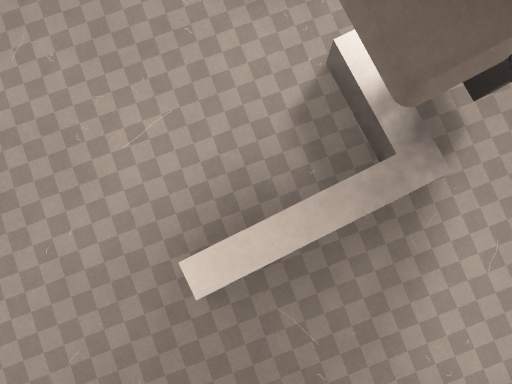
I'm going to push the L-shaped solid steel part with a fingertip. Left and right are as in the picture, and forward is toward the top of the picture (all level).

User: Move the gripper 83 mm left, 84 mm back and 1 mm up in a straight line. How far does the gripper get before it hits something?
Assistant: About 28 mm
